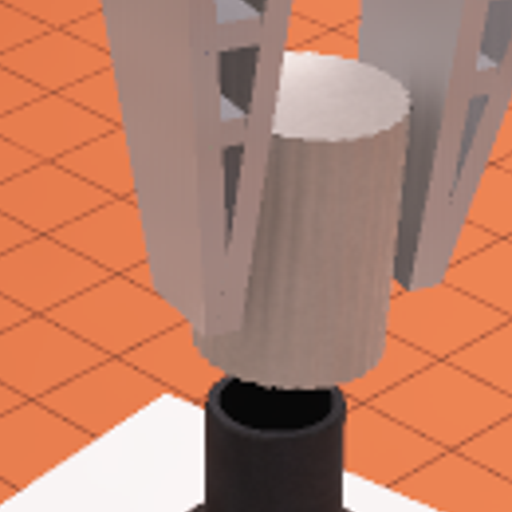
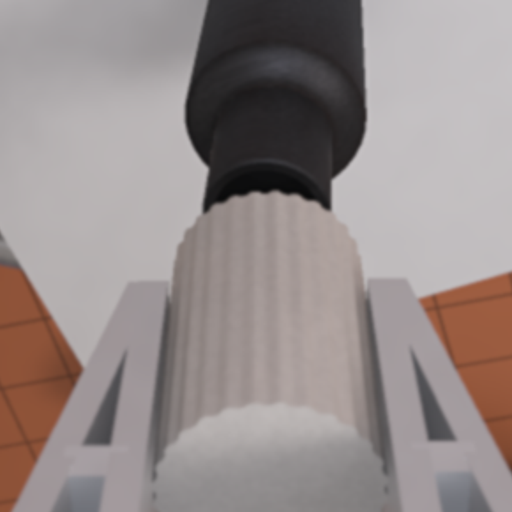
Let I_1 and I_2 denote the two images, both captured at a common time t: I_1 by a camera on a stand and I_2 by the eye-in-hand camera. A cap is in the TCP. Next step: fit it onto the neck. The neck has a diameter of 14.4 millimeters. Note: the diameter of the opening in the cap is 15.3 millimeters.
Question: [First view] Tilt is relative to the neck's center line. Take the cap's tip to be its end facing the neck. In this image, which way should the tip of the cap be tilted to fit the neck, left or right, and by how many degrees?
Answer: Right, 3.1 degrees

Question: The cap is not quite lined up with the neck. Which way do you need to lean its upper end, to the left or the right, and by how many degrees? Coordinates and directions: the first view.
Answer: To the left, 3.1°

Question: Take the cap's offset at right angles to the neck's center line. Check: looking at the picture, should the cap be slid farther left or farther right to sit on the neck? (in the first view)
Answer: Farther left

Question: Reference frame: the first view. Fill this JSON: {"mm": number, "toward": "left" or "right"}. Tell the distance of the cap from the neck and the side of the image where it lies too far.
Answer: {"mm": 1, "toward": "right"}

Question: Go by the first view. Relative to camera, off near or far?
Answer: Near

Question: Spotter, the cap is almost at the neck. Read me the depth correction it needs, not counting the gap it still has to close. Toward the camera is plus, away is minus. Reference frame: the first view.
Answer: -1 mm

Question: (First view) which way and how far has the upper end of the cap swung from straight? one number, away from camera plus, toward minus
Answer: +1.9°
